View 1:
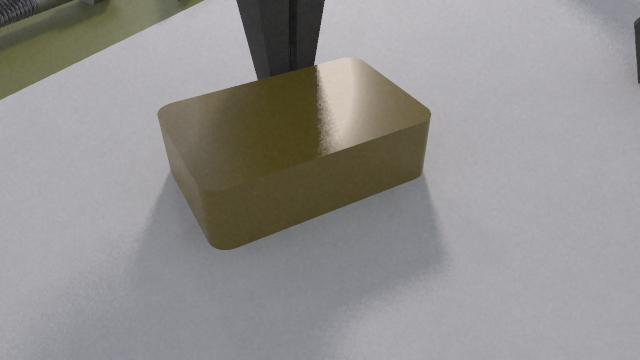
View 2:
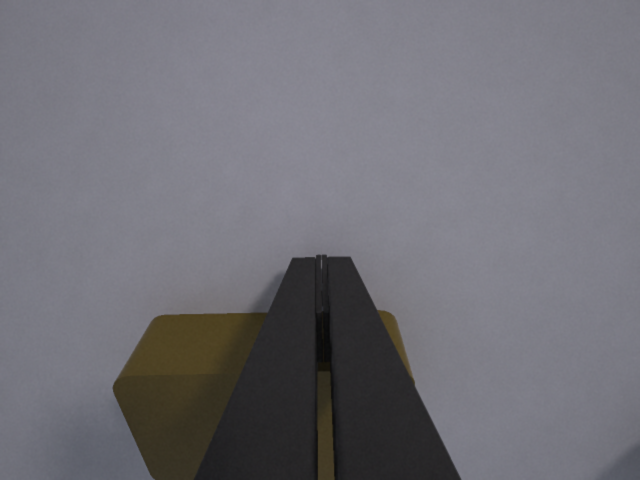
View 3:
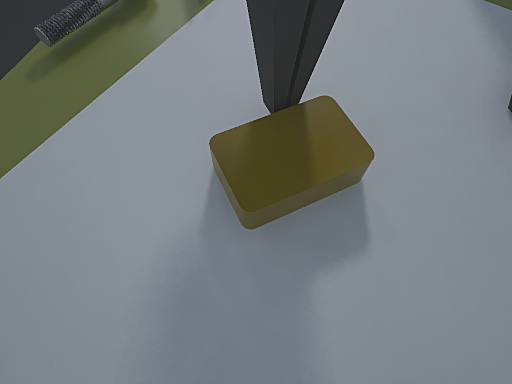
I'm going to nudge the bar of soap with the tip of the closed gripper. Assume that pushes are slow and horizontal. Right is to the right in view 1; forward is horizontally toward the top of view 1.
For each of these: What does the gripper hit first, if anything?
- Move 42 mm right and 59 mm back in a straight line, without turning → The bar of soap
